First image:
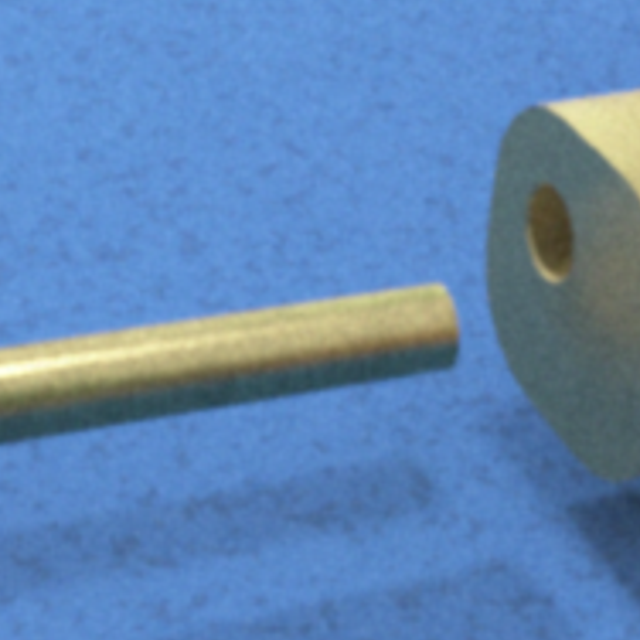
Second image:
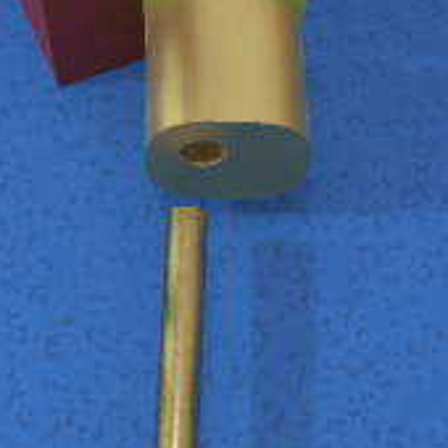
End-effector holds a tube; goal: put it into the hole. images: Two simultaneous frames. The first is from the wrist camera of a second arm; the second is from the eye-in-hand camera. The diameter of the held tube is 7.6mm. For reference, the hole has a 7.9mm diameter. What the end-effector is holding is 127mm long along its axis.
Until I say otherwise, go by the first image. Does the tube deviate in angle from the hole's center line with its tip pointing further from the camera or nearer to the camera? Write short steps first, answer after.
If it were straight, the tube would be seen about 66° from end-on
It's seen about 68° from end-on
Its back end leans 68 - 66 = 2° further from the camera, so its tip points nearer to the camera
=> Nearer

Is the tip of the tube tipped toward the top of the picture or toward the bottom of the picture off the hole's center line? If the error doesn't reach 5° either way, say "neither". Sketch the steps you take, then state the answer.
Tip at (441, 326)
30 mm back along its center line: (94, 381)
If it were straight, that would be at (99, 392)
The difference has a component of 11.9 px toward the top of the picture
At about 12.66 px/mm, that's 11.9 / 12.66 = 0.9 mm
Its back end leans asin(0.9 / 30) = 2° that way, so its tip points toward the bottom of the picture
=> neither

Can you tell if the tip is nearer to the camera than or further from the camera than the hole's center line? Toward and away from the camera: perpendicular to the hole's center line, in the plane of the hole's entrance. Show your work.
The first image: tip at (441, 326), hole at (549, 232)
The second image: tip at (187, 215), hole at (202, 153)
Let g be the gap along the axis, d the offset away from the first image's camera, and s the offset downward in the first image
s ≈ 6.2 mm
In the first image it looks 10.4 mm out along the axis: 0.89 g + 0.46 d - 0.01 s = 10.4
In the second image it looks -3.0 mm across the axis (right is positive): -0.83 d + 0.56 s = -3.0
Solving: g = 7.7 mm, d = 7.8 mm
=> Further

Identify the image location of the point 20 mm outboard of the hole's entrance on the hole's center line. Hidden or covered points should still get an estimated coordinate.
(327, 271)

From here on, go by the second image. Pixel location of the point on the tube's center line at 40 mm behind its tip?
(177, 427)

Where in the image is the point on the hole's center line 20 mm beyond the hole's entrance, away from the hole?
(204, 254)

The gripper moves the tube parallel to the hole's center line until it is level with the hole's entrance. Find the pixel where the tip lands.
(187, 179)

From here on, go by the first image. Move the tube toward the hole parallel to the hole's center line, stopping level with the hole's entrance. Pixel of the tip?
(521, 310)

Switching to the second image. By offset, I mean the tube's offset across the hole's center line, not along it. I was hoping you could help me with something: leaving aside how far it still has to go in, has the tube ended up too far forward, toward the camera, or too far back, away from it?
back
